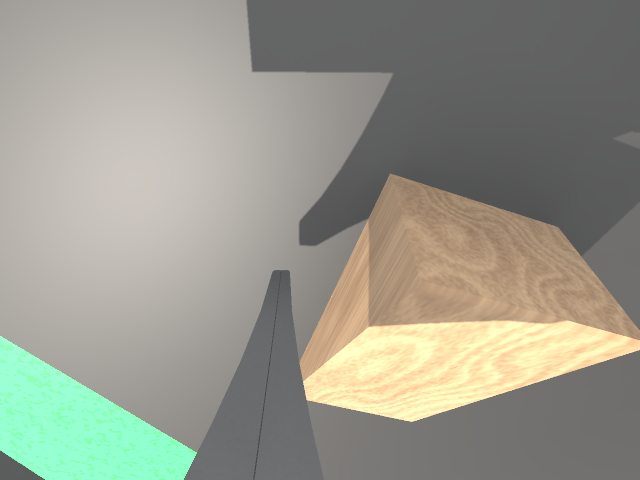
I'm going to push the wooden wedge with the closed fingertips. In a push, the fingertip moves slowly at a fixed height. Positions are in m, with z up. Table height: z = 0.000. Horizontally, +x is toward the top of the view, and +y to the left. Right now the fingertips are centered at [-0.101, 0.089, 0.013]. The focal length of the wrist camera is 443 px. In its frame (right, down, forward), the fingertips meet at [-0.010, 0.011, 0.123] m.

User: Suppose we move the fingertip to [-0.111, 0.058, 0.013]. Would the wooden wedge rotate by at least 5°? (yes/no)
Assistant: no

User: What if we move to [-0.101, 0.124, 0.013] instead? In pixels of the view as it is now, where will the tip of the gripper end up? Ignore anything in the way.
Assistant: [155, 279]
